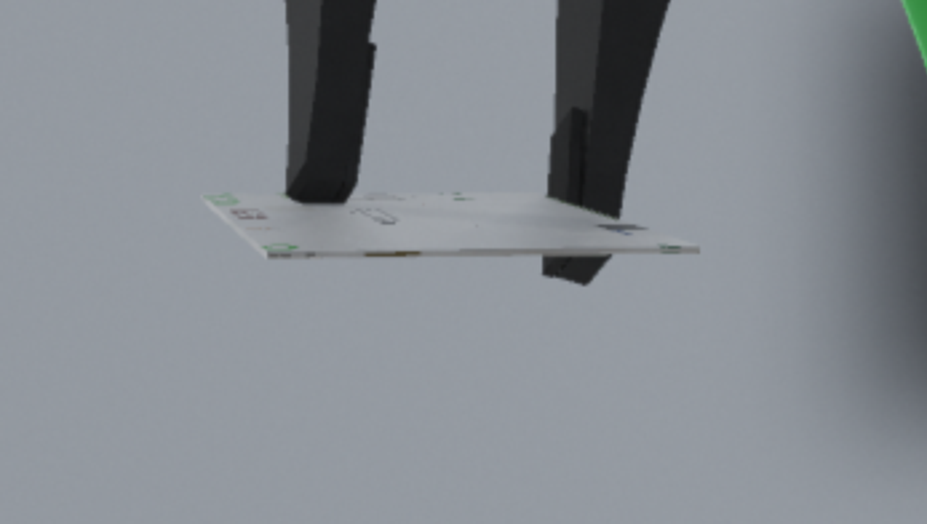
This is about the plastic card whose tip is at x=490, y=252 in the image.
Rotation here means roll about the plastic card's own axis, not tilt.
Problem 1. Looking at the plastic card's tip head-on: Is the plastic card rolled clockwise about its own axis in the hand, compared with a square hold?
No

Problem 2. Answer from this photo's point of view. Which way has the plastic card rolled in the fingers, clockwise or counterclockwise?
Counterclockwise
